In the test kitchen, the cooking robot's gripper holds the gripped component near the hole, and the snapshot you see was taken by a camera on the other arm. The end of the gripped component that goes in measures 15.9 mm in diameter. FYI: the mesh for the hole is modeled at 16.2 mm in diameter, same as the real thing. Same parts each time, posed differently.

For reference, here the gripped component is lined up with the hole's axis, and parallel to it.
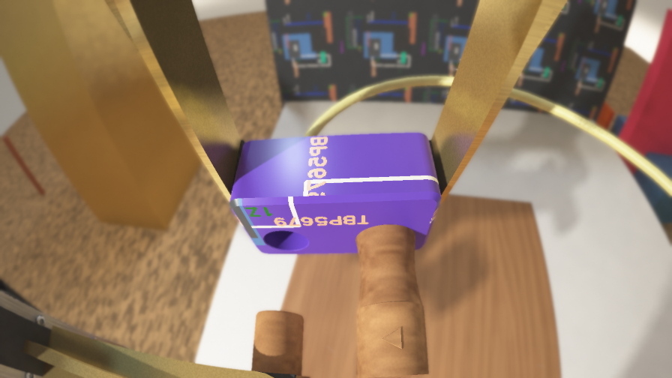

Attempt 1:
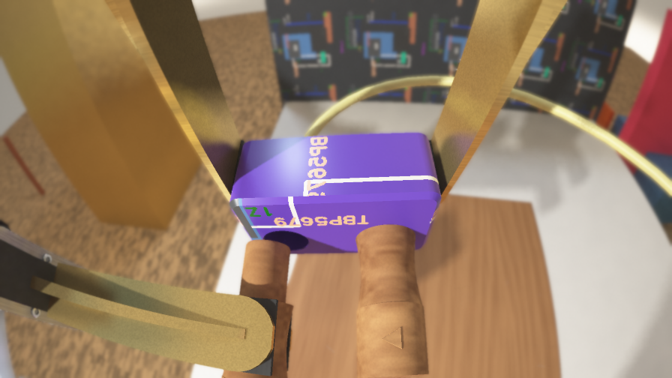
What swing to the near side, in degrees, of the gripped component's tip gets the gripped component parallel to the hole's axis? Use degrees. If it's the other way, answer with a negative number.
-8
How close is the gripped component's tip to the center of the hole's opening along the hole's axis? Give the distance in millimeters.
4.0 mm

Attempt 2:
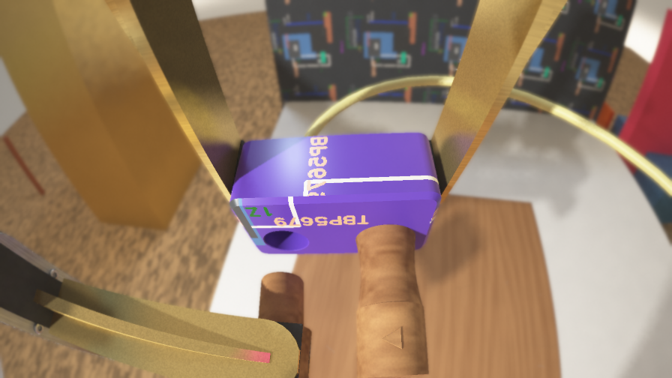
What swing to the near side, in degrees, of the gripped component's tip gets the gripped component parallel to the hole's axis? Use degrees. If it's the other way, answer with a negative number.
9
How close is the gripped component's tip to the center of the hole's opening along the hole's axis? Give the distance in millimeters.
12.8 mm

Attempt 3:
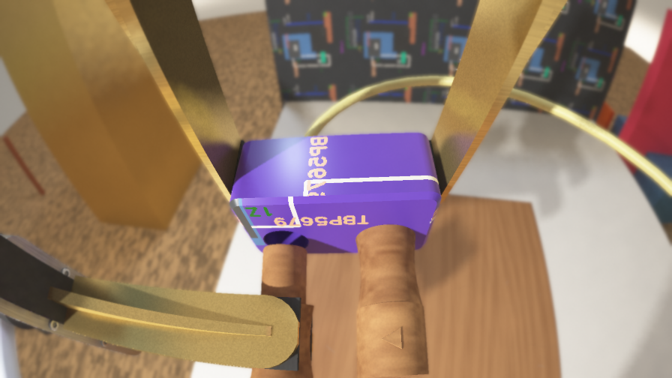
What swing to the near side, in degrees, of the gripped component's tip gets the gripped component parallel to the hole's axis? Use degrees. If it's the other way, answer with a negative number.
-10
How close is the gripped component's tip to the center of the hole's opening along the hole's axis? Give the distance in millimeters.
3.2 mm

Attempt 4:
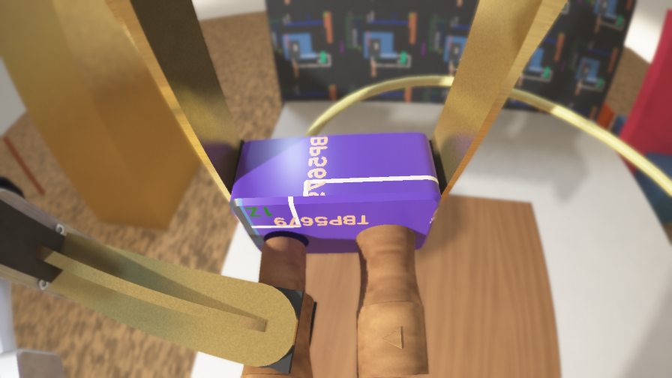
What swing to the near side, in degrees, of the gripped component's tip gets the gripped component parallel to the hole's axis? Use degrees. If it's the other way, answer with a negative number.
6
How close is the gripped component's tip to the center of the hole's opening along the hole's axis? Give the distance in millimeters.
3.4 mm

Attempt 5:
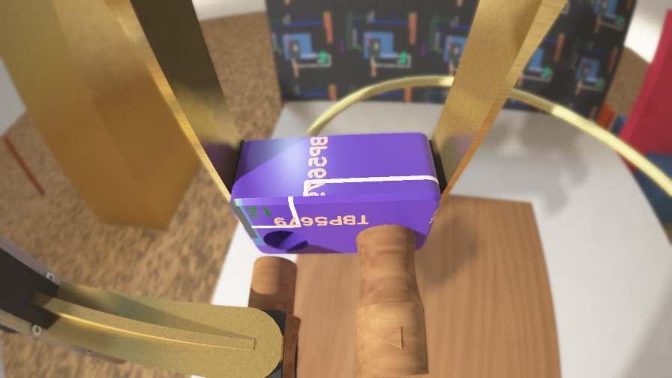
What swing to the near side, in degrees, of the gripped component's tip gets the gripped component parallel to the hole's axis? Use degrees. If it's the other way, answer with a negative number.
1
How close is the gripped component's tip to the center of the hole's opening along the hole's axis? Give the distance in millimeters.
8.2 mm

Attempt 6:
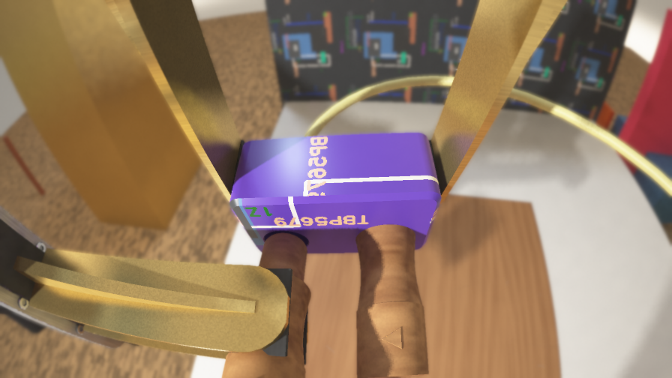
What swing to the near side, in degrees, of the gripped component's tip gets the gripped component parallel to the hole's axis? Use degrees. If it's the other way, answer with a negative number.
19
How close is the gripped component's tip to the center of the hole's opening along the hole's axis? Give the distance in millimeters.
2.7 mm
